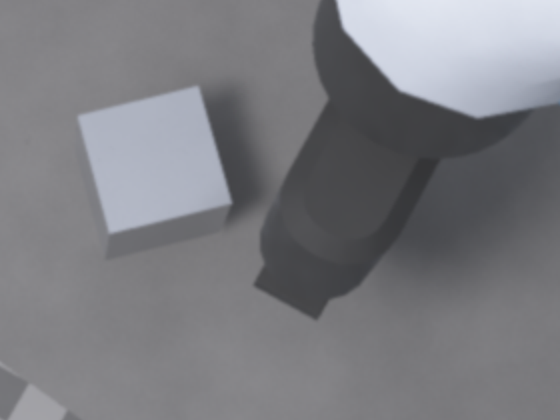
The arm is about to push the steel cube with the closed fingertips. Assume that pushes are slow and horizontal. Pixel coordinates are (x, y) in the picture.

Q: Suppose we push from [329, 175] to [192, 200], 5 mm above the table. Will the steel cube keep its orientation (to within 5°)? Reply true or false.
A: false
